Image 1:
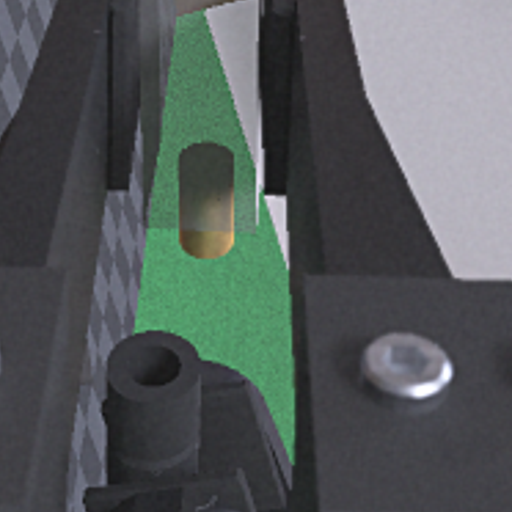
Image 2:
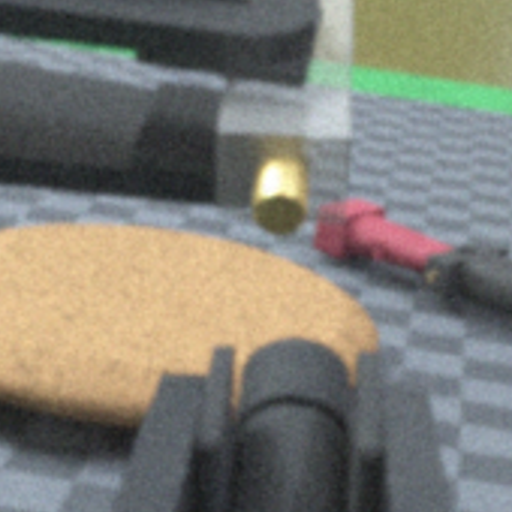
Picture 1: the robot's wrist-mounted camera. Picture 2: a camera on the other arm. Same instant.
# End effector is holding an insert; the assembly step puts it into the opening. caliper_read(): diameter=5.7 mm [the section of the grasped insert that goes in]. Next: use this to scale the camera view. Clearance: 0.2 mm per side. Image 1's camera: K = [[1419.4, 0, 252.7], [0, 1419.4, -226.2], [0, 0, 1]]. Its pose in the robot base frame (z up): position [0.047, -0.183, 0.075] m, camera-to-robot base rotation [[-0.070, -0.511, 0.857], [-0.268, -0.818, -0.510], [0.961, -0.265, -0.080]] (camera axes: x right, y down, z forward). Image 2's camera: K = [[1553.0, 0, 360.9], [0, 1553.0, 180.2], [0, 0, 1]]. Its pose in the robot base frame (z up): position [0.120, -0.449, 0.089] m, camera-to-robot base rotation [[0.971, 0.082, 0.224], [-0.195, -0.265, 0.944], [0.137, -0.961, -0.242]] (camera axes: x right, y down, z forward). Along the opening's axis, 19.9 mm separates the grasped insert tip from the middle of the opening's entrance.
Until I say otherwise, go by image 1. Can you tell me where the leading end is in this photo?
[206, 241]
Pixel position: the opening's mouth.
[153, 365]
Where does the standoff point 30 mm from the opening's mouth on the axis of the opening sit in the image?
[157, 140]
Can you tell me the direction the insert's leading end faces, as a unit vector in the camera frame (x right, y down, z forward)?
[-0.01, 0.93, 0.38]
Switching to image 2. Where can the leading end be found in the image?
[279, 214]
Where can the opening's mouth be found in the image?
[295, 380]
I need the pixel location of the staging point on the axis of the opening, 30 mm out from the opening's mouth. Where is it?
[306, 206]
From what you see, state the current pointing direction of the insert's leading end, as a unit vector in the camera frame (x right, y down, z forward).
[0.00, 0.51, -0.86]
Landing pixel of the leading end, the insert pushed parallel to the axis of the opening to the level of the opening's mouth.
[269, 333]
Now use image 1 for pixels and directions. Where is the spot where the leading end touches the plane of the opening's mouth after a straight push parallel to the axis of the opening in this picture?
[201, 388]
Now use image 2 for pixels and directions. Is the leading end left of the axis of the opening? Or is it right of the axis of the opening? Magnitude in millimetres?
left, 2.8 mm
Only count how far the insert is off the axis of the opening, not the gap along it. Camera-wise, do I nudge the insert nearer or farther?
farther
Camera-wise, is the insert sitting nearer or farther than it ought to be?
nearer
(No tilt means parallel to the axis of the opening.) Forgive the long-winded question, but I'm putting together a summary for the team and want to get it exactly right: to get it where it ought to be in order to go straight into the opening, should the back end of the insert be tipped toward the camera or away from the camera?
Toward
